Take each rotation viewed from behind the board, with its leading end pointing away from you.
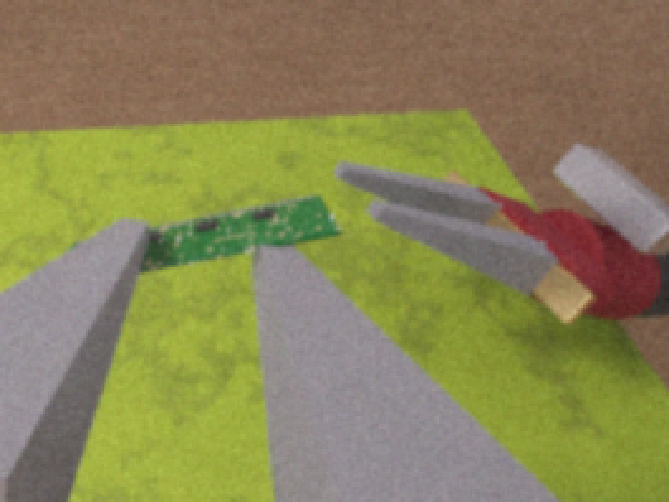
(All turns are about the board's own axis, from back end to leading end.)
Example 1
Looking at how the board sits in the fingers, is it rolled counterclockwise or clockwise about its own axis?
counterclockwise
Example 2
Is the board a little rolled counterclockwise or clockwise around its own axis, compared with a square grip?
counterclockwise
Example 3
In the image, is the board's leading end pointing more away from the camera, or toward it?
away
